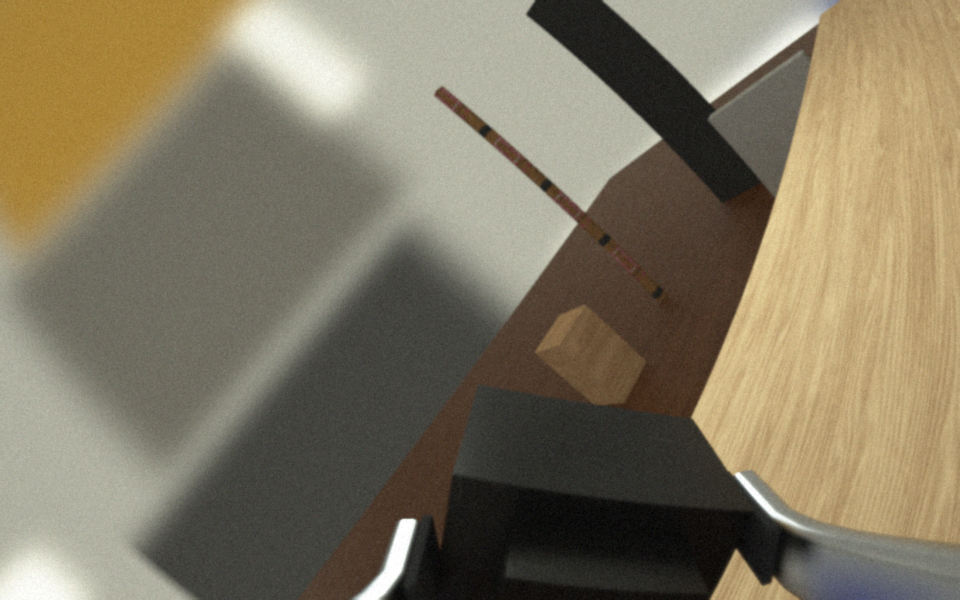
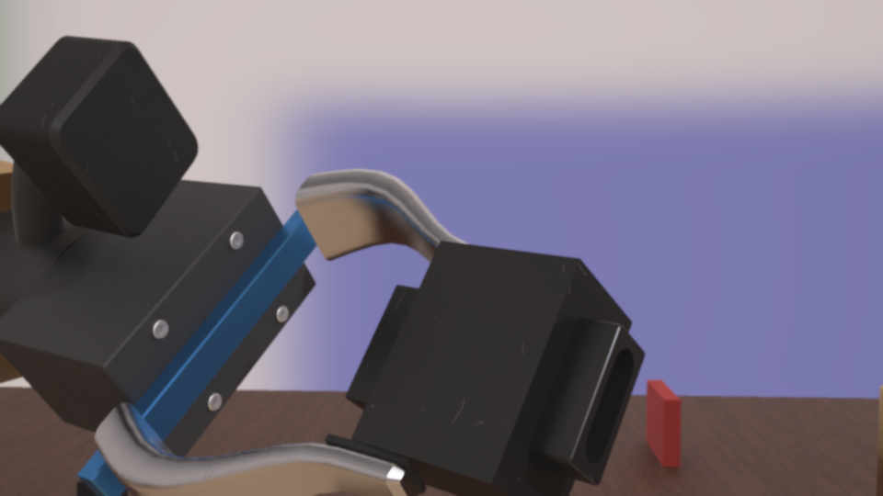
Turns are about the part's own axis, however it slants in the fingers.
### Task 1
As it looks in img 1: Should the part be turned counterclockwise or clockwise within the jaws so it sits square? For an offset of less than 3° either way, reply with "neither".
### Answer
counterclockwise
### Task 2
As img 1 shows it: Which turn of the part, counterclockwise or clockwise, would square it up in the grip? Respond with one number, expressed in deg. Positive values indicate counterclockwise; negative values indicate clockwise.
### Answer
17
